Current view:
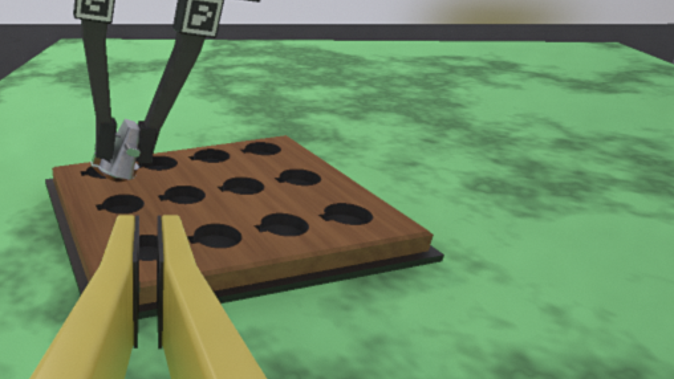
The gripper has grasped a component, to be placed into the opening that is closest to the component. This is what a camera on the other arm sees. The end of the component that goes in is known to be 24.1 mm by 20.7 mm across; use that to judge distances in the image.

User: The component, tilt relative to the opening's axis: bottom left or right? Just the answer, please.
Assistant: Left
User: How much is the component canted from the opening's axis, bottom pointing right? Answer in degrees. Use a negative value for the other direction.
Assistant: -20
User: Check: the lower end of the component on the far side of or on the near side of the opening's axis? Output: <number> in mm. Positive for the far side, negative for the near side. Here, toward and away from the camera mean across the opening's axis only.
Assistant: 6.4
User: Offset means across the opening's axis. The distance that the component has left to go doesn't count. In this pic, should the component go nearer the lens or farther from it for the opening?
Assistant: Nearer
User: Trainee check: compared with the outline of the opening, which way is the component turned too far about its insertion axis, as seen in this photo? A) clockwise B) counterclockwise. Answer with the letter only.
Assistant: A
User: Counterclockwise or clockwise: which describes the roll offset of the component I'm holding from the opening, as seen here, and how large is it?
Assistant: Clockwise, 7°.
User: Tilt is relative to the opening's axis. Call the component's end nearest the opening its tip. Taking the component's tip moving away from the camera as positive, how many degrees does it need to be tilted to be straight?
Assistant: 6°
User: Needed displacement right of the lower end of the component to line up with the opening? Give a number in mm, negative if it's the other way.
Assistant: 4.5
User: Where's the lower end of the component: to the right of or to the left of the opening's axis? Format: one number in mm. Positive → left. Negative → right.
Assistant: 4.5
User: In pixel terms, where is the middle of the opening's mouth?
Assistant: (123, 203)
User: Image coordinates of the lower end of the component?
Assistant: (113, 178)
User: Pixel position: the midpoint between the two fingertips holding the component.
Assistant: (122, 156)
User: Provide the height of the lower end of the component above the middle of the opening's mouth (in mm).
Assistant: 12.0 mm
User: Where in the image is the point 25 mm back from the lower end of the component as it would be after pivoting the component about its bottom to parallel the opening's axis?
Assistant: (112, 132)
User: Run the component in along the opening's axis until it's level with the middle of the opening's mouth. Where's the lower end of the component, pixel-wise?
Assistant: (114, 198)
